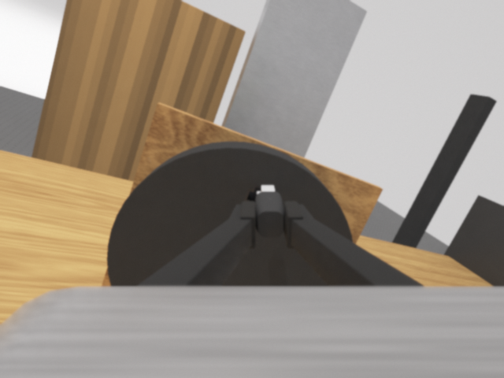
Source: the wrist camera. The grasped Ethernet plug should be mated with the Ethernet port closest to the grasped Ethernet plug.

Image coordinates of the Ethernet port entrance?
(257, 198)

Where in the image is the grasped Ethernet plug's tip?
(267, 195)

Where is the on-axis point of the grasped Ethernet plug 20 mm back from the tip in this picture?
(268, 207)

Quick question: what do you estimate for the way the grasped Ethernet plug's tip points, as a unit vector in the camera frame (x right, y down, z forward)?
[0.00, -0.25, 0.97]

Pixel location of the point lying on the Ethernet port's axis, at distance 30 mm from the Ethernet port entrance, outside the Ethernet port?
(260, 218)

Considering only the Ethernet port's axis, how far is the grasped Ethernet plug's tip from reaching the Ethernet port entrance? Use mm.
7 mm

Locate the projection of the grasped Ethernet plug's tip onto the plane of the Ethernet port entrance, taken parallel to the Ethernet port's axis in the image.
(266, 191)

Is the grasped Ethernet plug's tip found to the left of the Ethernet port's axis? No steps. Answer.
No

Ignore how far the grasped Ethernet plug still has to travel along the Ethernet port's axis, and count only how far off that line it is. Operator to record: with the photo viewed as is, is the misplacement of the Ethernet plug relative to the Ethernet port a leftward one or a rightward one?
Rightward

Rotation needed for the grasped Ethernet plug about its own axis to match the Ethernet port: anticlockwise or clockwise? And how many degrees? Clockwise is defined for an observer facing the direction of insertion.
Clockwise, 21°

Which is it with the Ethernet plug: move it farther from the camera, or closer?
Move it farther from the camera, 3 mm.

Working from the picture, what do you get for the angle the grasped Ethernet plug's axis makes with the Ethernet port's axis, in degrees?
2°
